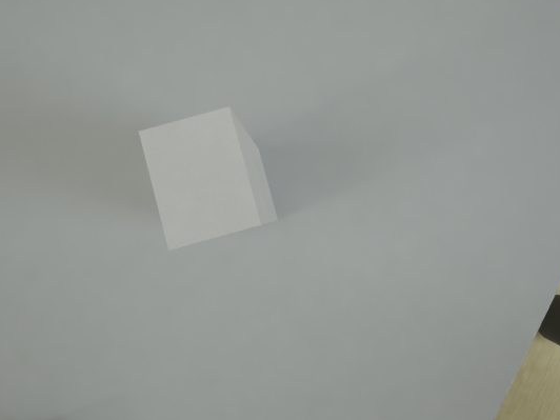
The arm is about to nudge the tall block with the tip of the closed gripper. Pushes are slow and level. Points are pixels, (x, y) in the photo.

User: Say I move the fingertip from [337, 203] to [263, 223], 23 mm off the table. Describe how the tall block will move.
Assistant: It slides, and turns clockwise by about 15° (seen from above).
